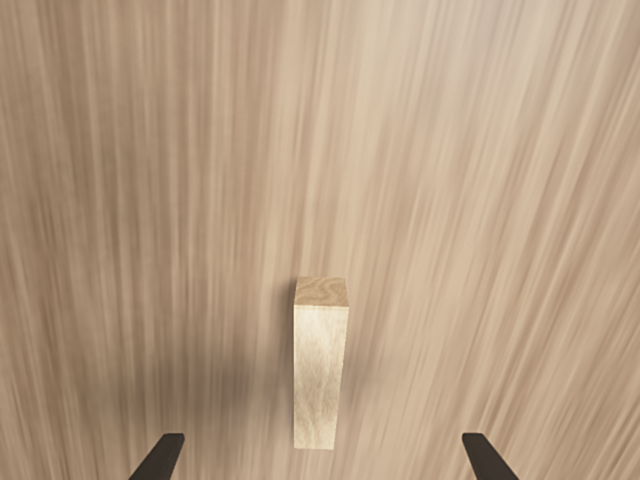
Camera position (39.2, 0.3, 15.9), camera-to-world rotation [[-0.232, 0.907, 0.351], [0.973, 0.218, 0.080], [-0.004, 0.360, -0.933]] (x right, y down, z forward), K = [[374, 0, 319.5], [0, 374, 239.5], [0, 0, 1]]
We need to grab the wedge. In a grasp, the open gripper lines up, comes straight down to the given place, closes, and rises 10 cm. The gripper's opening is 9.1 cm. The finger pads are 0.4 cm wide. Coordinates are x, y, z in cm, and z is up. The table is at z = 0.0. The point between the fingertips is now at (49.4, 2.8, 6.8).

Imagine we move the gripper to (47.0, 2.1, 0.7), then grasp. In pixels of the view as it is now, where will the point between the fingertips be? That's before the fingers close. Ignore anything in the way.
(317, 283)

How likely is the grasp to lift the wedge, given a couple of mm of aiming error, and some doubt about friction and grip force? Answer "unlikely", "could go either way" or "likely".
could go either way

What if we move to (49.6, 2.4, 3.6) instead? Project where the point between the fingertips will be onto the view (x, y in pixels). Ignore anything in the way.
(311, 372)

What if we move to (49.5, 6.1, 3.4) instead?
(396, 382)

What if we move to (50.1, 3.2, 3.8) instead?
(328, 388)

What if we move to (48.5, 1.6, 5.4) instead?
(293, 378)

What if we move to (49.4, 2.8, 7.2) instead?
(322, 446)

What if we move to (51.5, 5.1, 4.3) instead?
(364, 431)

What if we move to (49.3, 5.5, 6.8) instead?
(401, 448)

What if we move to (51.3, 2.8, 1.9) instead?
(311, 377)
